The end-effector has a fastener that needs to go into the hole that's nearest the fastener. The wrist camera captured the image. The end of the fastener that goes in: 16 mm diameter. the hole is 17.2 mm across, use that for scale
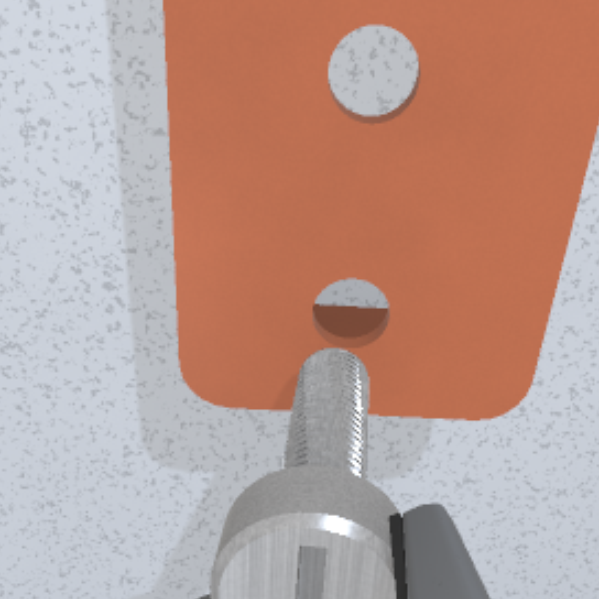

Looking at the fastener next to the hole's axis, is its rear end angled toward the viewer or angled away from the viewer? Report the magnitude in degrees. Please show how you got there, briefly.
If it were straight, the fastener would be seen about 33° from end-on
It's seen about 25° from end-on
Its rear end leans 33 - 25 = 8° toward the viewer, so its tip points away from the viewer
Answer: 8 deg toward
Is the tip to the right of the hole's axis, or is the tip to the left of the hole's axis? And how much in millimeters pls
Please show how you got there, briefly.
Tip at (333, 379), hole at (351, 314)
Gap along the axis ≈ 10.0 mm
Pushed straight in, it lands at (332, 355)
Its miss has a component of 20.1 px to the left
Scale that way ≈ 4.43 px/mm
Offset = 20.1 / 4.43 = 4.5 mm
Answer: 4.5 mm left
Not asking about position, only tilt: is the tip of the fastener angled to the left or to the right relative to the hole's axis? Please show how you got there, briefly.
Tip at (333, 379)
50 mm back along its center line: (320, 501)
If it were straight, that would be at (338, 531)
The difference has a component of 16.7 px to the left
At about 5.62 px/mm, that's 16.7 / 5.62 = 3.0 mm
Its rear end leans asin(3.0 / 50) = 3° that way, so its tip points to the right
Answer: Right
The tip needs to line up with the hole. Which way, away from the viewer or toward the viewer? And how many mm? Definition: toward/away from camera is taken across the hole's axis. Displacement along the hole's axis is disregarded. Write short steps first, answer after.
Tip at (333, 379), hole at (351, 314)
Gap along the axis ≈ 10.0 mm
Pushed straight in, it lands at (332, 355)
Its miss has a component of 40.0 px away from the viewer
Scale that way ≈ 3.91 px/mm
Offset = 40.0 / 3.91 = 10.2 mm
Answer: 10.2 mm toward
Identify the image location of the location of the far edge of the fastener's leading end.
(335, 408)
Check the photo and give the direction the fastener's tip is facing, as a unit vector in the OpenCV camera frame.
[0.05, -0.56, 0.83]
